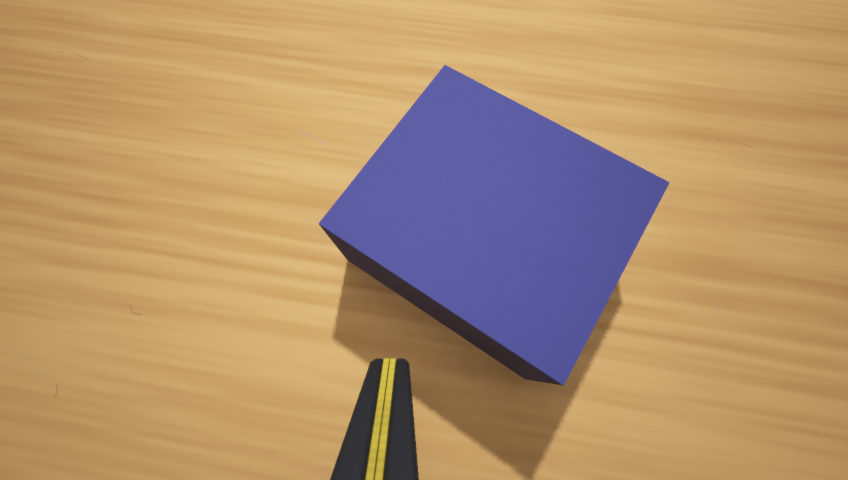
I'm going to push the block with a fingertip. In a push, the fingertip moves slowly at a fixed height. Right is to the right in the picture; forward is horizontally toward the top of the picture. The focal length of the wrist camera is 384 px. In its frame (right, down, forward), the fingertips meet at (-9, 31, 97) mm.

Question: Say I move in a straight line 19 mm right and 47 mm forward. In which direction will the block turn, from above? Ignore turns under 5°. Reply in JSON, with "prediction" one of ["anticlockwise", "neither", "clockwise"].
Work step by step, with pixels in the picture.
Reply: The push goes from (390, 363) to (458, 195).
In the picture, it goes mostly up.
The center of mass is at (486, 226). Projected to the push's height, it's at (493, 209).
The push's line passes left of the center of mass.
Pushing up, left of the center of mass, turns it clockwise.
Answer: {"prediction": "clockwise"}

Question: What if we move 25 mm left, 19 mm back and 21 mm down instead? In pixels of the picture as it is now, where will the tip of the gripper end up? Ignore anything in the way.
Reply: (309, 433)

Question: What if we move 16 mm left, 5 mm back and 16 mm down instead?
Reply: (339, 382)
